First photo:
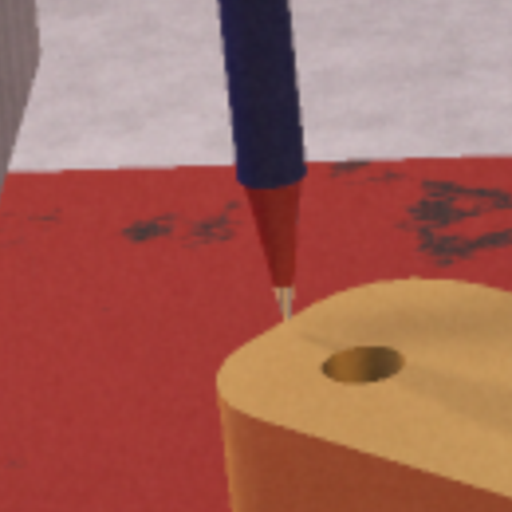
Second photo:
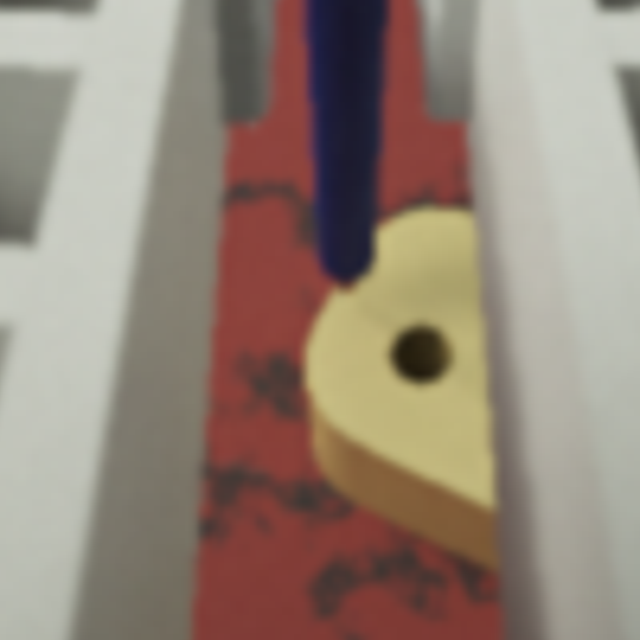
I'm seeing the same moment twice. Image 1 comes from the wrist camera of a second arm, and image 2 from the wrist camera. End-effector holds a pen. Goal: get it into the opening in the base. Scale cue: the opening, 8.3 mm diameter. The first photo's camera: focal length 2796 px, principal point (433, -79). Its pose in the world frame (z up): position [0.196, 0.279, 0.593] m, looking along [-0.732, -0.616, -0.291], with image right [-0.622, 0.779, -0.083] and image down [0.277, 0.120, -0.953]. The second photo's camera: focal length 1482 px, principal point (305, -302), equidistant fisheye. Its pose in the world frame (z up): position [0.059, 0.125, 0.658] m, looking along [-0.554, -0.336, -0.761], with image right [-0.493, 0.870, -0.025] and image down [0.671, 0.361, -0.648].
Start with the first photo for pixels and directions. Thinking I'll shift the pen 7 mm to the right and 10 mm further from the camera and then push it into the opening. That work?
No. That move goes the wrong way. Shift the pen 7 mm to the right and 10 mm nearer to the camera. Then guide it straight in.
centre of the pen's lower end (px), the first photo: (287, 319)
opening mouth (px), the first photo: (363, 364)
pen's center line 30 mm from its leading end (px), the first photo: (257, 40)
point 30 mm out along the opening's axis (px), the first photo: (335, 78)
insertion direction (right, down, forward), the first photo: [0.08, 0.95, 0.29]
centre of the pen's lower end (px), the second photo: (347, 295)
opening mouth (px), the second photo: (421, 354)
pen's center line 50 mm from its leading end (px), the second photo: (347, 143)
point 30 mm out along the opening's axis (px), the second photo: (433, 284)
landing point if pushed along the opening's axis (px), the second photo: (347, 298)
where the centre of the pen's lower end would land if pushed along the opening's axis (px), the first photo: (288, 330)
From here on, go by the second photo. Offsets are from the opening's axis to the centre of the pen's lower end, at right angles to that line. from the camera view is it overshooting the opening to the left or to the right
to the left
